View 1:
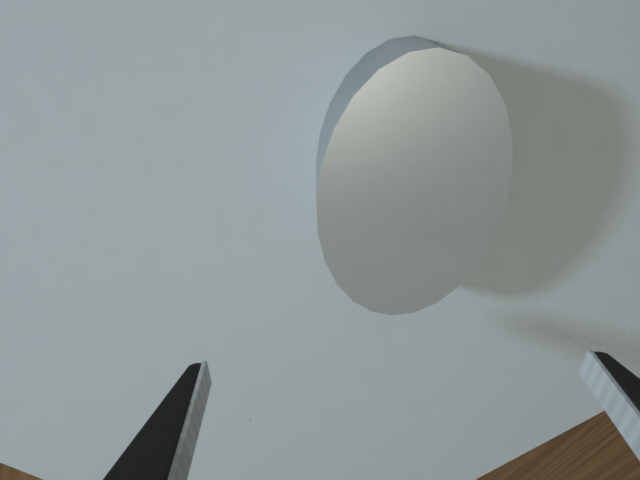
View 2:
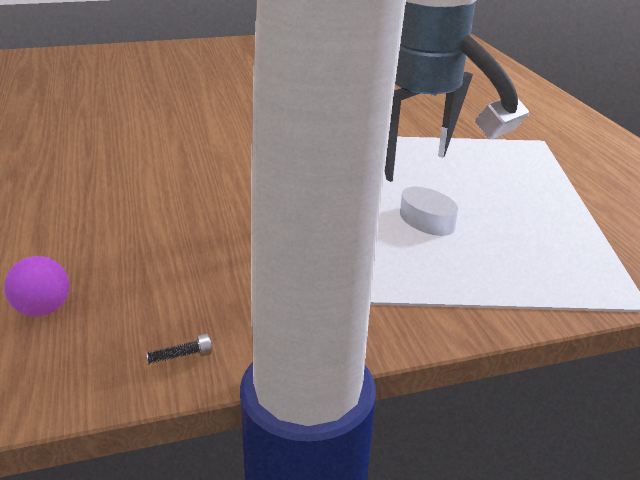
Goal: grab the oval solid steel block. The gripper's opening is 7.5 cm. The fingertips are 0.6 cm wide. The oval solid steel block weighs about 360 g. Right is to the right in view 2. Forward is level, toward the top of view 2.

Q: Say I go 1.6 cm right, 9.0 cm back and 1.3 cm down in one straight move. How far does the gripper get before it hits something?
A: All the way
